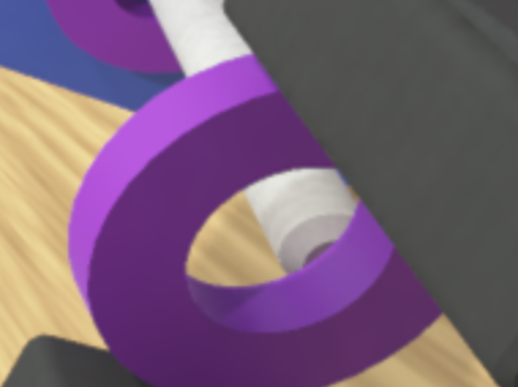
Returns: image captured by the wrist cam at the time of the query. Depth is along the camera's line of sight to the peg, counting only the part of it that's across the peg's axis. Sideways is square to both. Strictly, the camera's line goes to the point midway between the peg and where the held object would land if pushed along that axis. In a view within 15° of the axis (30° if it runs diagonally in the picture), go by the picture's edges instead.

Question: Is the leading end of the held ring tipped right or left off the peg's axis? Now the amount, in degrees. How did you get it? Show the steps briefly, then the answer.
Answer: Leading end at (260, 209)
10 mm back along its center line: (343, 328)
If it were straight, that would be at (320, 328)
The difference has a component of 21.1 px right
At about 17.55 px/mm, that's 21.1 / 17.55 = 1.2 mm
Its rear end leans asin(1.2 / 10) = 7° that way, so its leading end points left
Answer: Left, 7°
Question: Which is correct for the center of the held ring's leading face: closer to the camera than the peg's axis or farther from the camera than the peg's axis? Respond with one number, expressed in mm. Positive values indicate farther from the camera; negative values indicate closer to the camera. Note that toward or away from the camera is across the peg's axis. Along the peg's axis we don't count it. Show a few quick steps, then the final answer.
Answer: Leading end at (260, 209), peg at (334, 263)
Gap along the axis ≈ 3.9 mm
Pushed straight on, it lands at (240, 170)
Its miss has a component of 121.9 px closer to the camera
Scale that way ≈ 10.85 px/mm
Offset = 121.9 / 10.85 = 11.2 mm
Answer: -11.2
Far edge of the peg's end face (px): (345, 284)
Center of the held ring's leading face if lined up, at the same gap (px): (358, 305)
